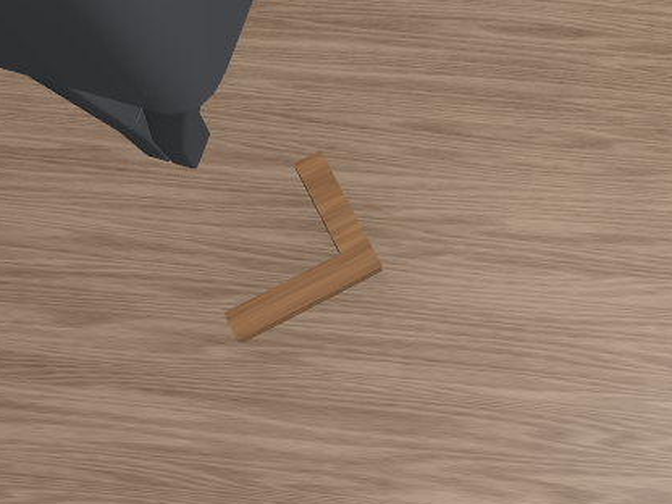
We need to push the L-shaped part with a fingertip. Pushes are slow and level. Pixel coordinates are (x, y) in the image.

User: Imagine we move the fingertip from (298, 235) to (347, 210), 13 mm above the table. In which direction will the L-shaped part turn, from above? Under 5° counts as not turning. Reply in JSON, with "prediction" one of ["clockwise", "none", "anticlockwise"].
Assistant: {"prediction": "clockwise"}
